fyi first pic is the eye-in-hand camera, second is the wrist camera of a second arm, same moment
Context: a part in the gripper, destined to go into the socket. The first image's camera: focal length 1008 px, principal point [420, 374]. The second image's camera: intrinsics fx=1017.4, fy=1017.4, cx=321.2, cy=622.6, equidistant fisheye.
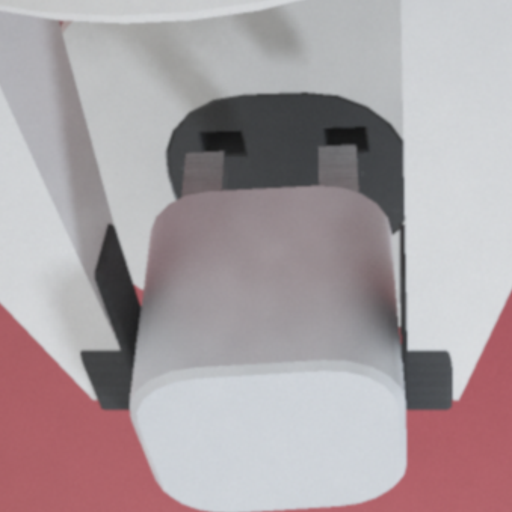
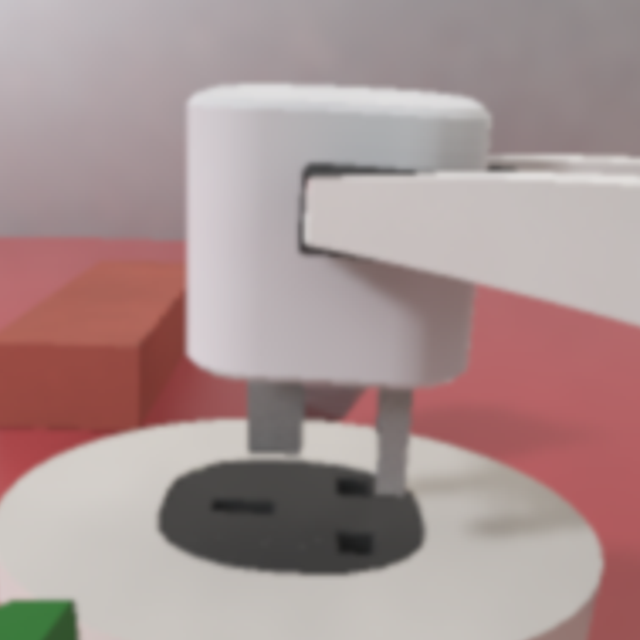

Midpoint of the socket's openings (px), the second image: [292, 508]
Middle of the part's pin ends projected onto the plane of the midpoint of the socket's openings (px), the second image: [321, 508]
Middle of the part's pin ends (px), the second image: [325, 452]
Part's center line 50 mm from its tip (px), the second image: [341, 113]
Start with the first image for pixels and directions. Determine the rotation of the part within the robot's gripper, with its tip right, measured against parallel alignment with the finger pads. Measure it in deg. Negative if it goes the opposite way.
-4
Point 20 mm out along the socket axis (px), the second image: [300, 381]
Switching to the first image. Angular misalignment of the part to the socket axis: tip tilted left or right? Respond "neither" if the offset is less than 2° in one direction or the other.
Left
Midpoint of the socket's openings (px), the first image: [291, 182]
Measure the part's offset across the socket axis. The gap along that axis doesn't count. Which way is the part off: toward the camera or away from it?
Toward the camera, 4.1 mm.
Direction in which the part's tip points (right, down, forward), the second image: [-0.04, 0.84, 0.54]
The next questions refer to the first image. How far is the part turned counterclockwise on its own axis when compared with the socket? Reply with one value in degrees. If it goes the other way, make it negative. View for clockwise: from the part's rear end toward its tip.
-2
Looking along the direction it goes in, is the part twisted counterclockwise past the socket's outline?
No.
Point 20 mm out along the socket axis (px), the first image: [282, 259]
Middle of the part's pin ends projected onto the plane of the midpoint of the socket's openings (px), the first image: [283, 164]
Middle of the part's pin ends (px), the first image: [278, 197]
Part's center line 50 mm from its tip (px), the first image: [275, 432]
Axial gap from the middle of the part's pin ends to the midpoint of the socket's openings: 9.0 mm
